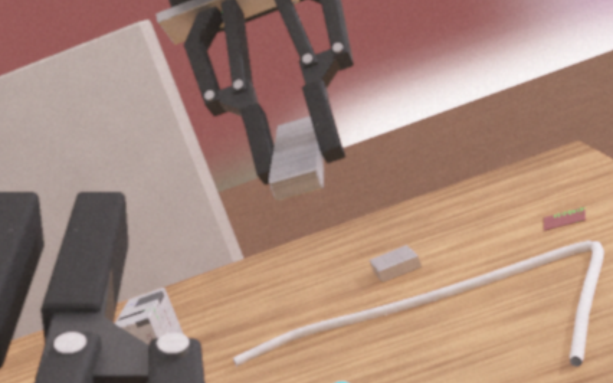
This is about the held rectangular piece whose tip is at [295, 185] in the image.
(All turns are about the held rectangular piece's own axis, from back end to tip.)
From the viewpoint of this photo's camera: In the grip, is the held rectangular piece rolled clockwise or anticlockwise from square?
Clockwise
